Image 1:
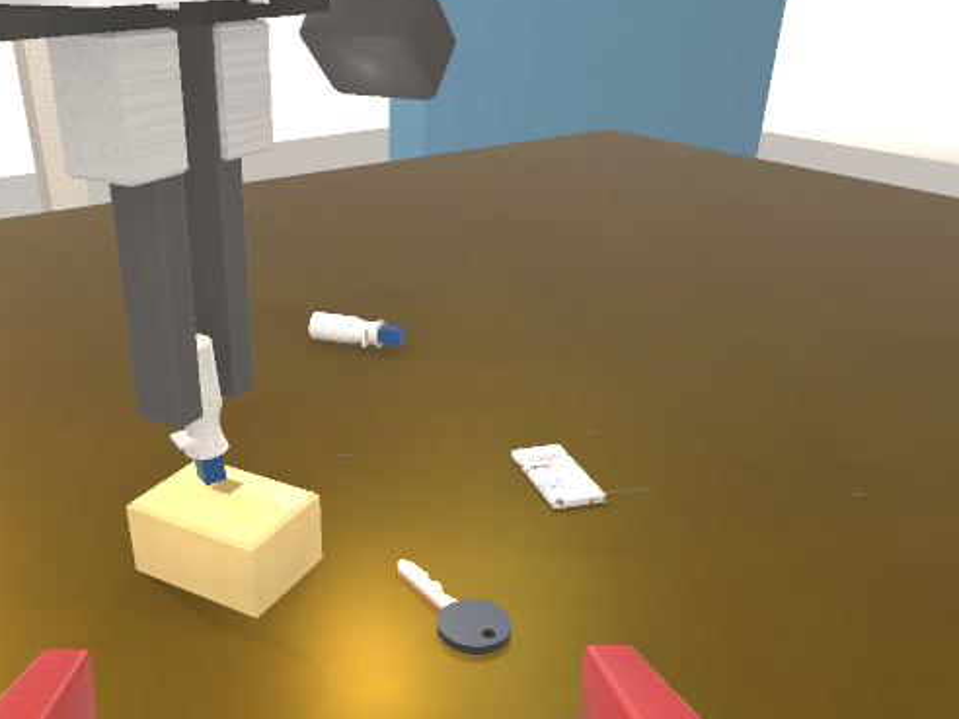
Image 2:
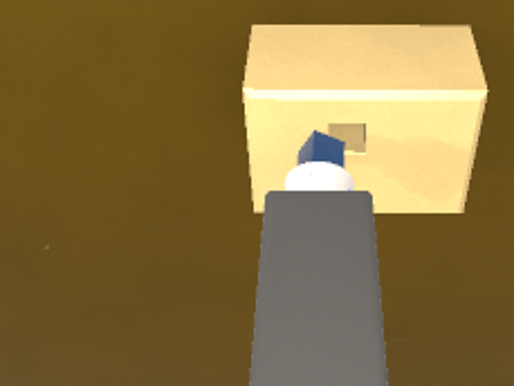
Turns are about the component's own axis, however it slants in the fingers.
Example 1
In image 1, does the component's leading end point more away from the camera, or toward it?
away
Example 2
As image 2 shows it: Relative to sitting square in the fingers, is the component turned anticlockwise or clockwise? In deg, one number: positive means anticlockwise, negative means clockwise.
-28
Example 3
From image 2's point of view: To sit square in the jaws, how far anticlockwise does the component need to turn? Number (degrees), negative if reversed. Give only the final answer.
28
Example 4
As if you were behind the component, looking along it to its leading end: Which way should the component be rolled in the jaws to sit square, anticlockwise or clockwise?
anticlockwise
